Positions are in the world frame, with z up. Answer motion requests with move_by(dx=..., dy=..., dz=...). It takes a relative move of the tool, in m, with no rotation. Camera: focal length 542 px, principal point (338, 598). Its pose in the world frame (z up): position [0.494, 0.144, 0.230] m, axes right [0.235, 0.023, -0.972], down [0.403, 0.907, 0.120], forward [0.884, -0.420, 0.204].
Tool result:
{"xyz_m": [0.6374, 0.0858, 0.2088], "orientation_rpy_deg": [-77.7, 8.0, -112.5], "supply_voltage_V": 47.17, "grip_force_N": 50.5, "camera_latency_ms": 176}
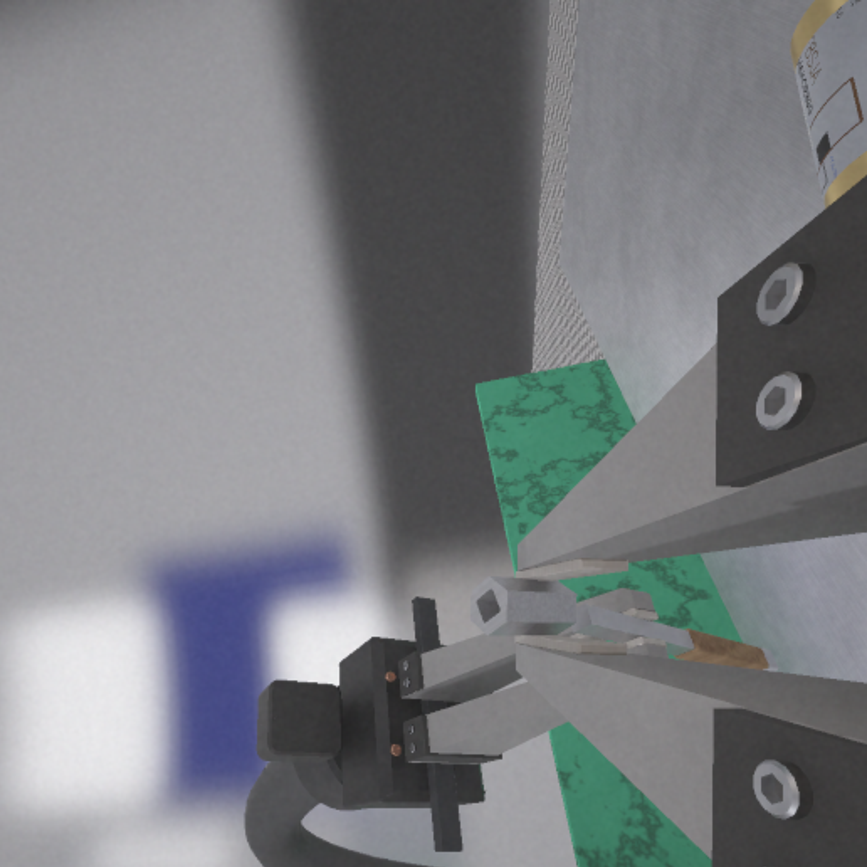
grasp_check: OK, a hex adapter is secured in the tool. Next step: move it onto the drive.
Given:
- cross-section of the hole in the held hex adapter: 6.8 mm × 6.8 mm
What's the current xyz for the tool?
[0.6374, 0.0858, 0.2088]

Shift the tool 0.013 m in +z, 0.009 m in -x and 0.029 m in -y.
move_by(dx=-0.0090, dy=-0.0290, dz=0.0130)

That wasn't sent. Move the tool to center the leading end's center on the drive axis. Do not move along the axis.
move_by(dx=-0.0002, dy=0.0015, dz=-0.0002)
